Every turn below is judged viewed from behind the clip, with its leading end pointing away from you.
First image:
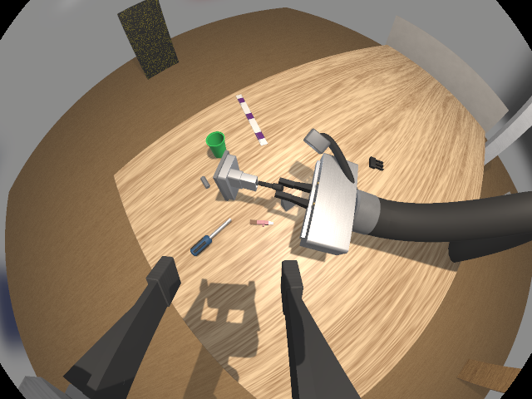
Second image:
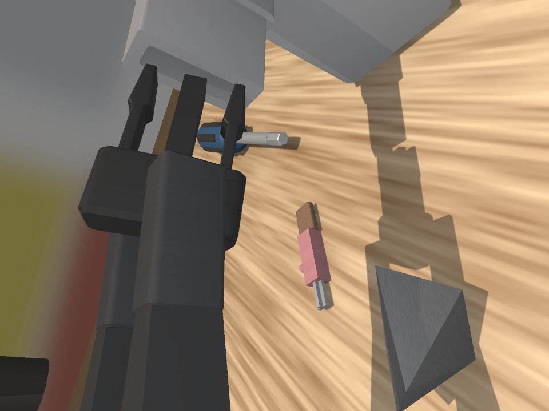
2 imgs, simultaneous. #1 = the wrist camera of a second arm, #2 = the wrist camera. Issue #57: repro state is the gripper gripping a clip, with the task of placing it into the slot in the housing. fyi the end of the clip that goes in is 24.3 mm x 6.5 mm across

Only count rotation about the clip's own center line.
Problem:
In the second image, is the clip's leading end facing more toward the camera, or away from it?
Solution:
Away
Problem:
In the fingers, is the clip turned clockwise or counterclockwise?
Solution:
Counterclockwise
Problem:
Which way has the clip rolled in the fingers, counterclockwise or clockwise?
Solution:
Counterclockwise
